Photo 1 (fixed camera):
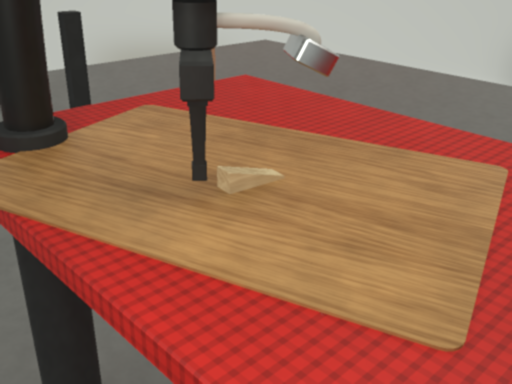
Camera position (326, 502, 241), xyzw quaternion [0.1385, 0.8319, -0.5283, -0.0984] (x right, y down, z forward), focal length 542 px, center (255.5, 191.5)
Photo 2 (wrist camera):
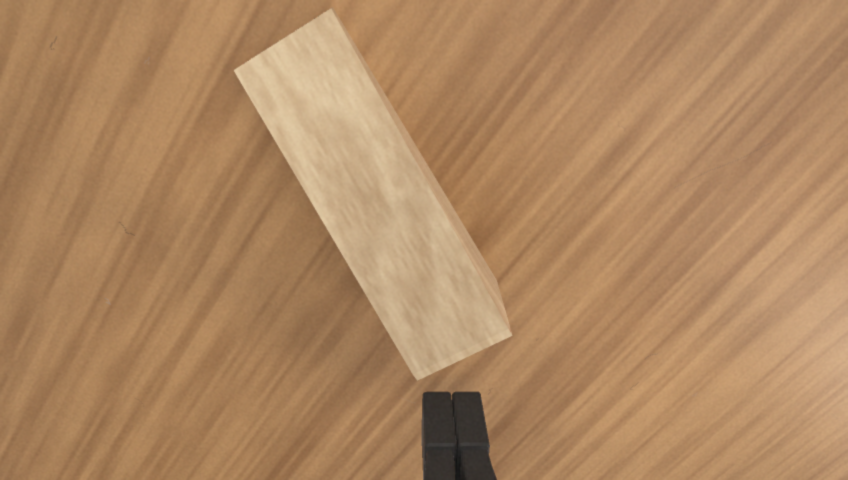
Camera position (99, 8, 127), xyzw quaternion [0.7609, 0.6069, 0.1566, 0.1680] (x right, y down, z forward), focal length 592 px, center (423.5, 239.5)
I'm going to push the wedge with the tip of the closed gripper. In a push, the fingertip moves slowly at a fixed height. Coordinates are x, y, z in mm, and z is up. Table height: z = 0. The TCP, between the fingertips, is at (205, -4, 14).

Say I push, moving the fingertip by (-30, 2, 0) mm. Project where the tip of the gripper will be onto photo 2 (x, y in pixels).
(433, 316)

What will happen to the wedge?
It slides along with almost no turn.

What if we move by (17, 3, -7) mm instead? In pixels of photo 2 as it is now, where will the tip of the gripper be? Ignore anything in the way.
(472, 440)

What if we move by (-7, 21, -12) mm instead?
(519, 347)
